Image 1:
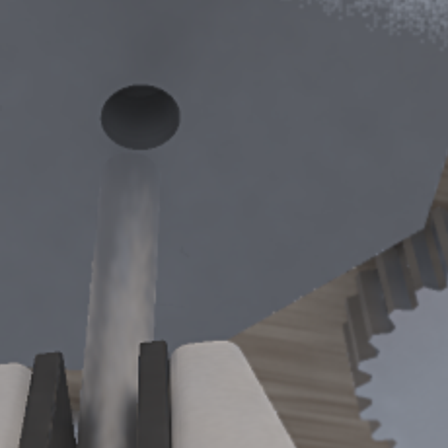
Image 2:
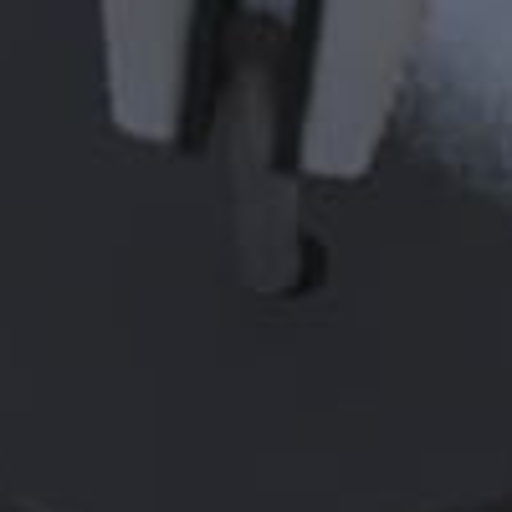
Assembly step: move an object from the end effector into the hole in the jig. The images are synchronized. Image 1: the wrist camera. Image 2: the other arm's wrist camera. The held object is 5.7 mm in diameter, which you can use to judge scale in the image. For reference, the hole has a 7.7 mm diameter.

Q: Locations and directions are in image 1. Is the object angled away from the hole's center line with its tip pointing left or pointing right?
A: Right
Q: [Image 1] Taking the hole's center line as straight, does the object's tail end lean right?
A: No
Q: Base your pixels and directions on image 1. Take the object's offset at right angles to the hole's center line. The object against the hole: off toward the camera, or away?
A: away
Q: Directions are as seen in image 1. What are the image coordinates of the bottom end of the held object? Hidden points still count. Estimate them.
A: [130, 176]
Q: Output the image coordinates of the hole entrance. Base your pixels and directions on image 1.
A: [140, 117]
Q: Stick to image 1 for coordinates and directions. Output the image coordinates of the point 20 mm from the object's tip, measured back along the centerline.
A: [121, 318]
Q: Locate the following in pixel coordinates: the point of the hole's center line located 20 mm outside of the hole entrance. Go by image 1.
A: [148, 251]
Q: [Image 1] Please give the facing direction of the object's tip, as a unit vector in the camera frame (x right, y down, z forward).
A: [-0.03, -0.66, 0.75]
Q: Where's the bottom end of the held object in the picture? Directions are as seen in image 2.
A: [269, 268]
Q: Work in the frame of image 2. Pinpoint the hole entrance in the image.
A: [290, 262]
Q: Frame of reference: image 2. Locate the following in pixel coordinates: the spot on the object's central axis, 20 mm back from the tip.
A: [263, 164]
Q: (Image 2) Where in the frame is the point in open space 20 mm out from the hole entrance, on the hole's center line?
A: [300, 162]
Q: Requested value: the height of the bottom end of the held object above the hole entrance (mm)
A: 4 mm
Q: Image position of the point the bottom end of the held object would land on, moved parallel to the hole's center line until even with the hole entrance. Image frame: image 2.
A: [268, 289]
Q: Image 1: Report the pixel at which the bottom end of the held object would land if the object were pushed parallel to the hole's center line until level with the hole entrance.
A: [129, 148]
